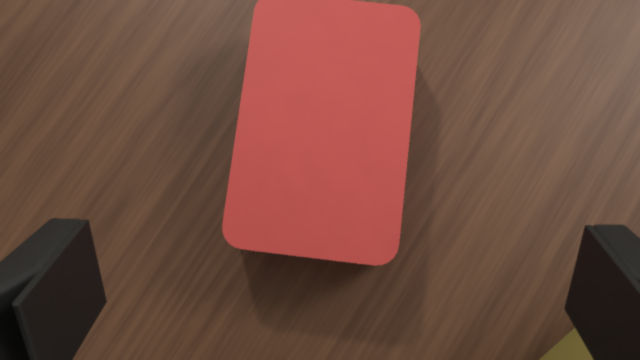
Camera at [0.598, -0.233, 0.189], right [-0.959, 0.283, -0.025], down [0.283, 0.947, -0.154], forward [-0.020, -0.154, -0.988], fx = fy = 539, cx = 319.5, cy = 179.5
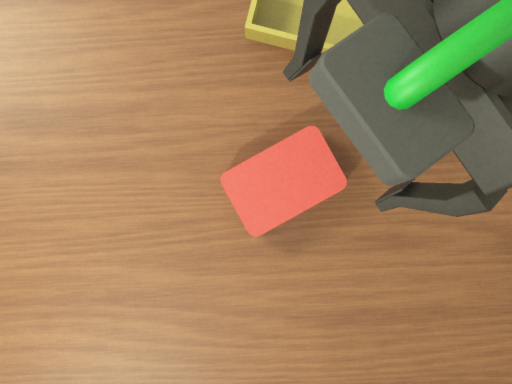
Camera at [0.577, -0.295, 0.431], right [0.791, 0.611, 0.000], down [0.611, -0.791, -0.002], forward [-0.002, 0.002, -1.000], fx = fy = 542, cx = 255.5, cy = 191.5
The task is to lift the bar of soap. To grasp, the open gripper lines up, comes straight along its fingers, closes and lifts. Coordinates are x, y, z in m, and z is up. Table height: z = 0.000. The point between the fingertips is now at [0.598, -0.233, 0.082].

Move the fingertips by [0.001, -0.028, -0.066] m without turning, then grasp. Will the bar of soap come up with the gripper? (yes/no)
yes

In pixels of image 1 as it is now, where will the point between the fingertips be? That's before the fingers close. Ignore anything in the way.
[305, 183]

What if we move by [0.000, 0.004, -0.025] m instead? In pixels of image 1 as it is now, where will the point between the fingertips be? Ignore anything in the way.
[337, 278]

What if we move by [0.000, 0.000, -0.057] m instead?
[334, 264]

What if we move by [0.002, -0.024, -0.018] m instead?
[296, 169]

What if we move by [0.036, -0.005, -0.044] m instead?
[203, 283]
